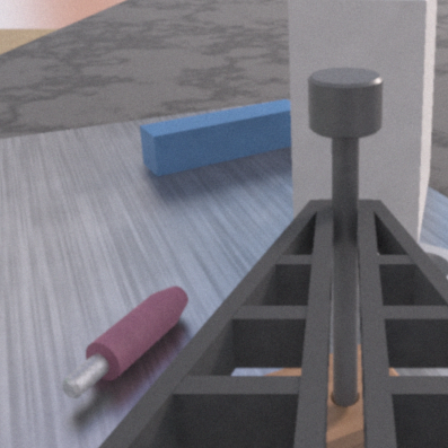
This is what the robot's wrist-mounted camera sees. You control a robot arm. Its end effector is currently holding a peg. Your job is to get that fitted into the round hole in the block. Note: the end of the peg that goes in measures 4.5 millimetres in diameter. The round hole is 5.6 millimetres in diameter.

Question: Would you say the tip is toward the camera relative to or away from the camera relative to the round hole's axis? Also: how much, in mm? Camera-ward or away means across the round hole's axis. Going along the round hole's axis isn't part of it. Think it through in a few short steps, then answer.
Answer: Tip at [345, 403], round hole at [344, 396]
Gap along the axis ≈ 0.2 mm
Pushed straight in, it lands at [345, 404]
Its miss has a component of 8.1 px toward the camera
Scale that way ≈ 3.82 px/mm
Offset = 8.1 / 3.82 = 2.1 mm
=> Toward, 2.1 mm
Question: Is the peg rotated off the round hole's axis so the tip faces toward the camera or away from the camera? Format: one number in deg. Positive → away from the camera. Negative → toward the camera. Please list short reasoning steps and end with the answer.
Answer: If it were straight, the peg would be seen about 49° from end-on
It's seen about 49° from end-on
Its rear end leans 49 - 49 = 0°
=> 0
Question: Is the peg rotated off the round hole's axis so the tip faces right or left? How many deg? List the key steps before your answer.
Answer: Tip at [345, 403]
50 mm back along its center line: [345, 149]
If it were straight, that would be at [345, 149]
The difference has a component of 0.0 px left
At about 6.18 px/mm, that's 0.0 / 6.18 = 0.0 mm
Its rear end leans asin(0.0 / 50) = 0° that way
=> 0°
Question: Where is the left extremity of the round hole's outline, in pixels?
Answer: [330, 396]
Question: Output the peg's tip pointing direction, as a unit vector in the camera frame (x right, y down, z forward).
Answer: [0.00, 0.95, 0.30]
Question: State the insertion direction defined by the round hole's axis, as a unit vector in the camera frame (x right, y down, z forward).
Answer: [0.00, 0.95, 0.30]
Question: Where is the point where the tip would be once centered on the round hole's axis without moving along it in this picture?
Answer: [344, 395]
